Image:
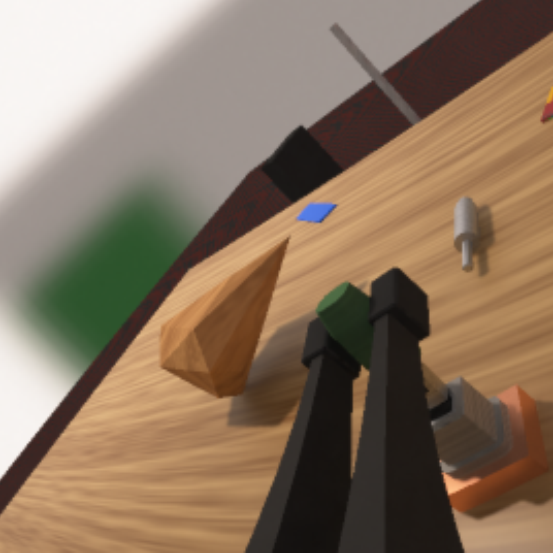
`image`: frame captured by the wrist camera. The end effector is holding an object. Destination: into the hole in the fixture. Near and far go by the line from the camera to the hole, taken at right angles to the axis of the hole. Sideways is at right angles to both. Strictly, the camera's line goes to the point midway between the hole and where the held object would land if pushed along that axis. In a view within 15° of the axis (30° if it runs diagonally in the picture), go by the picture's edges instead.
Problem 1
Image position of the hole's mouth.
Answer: (437, 407)
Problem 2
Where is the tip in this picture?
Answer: (435, 398)
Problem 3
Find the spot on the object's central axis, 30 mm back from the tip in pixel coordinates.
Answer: (350, 316)
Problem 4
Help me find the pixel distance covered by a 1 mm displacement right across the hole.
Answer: 4.2
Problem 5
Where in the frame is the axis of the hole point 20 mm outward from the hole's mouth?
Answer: (380, 360)
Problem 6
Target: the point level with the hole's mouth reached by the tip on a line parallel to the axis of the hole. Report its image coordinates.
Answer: (437, 399)
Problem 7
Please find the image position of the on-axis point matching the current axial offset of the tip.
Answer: (435, 406)
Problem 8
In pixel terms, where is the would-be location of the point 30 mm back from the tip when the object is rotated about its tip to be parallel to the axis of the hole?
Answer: (349, 323)
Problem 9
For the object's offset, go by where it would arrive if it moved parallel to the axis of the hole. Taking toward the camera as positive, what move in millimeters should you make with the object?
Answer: 2 mm
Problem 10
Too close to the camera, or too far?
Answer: Too far.
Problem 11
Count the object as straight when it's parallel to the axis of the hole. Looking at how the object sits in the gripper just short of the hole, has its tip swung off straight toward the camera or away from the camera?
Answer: Its tip has swung 5° toward the camera.
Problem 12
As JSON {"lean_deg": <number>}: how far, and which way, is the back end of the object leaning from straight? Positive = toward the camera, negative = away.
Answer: {"lean_deg": -5}
